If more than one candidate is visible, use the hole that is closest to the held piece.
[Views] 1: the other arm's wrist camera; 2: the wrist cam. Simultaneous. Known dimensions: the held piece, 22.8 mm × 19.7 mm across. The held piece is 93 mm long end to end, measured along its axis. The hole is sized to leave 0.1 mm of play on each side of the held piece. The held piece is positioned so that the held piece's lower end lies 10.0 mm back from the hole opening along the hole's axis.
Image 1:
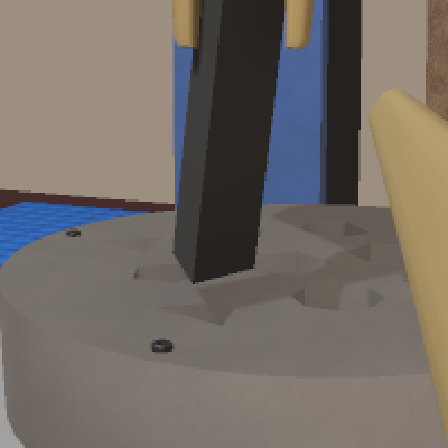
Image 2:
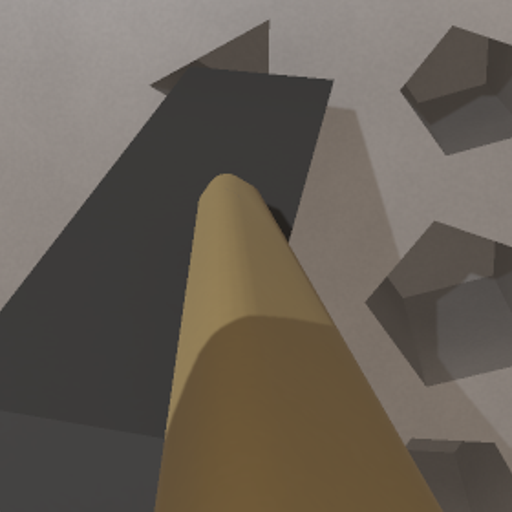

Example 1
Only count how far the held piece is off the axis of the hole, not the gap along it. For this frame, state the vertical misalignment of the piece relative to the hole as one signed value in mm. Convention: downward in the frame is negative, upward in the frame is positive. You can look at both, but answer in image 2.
-1.7 mm

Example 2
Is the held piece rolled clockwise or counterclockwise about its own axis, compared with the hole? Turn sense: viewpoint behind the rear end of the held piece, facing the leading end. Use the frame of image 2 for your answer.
clockwise

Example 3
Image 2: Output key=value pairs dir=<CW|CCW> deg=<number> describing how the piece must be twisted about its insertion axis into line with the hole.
dir=CCW deg=32.6

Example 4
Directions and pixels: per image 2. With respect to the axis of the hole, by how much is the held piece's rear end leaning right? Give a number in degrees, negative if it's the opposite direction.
-7.0

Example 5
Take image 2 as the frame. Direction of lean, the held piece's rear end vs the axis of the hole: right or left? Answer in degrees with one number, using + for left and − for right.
7.0

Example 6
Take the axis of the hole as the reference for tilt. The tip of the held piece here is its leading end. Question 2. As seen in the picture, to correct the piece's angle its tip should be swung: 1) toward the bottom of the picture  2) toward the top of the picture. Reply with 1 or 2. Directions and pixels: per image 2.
1

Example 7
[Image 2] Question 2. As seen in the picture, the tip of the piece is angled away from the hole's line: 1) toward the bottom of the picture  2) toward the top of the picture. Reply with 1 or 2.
2
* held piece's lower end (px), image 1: (206, 268)
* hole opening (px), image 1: (206, 310)
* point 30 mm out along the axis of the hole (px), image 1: (206, 196)
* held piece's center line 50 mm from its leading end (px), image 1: (227, 79)
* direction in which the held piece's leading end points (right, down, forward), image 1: [-0.11, 0.97, 0.20]
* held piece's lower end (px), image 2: (258, 112)
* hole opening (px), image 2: (228, 87)
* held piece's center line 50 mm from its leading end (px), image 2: (194, 250)
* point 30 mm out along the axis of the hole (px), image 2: (217, 135)
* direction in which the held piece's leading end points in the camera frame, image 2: [0.23, -0.26, 0.94]
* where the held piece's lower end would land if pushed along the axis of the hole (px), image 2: (260, 97)
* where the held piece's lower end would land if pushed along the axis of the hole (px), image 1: (206, 304)

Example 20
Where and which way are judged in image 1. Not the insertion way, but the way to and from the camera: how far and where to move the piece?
5.6 mm closer to the camera

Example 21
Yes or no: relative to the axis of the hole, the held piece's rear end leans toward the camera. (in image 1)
yes

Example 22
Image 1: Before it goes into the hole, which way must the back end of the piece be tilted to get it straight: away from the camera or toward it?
The back end must be tilted 5.6° away from the camera.
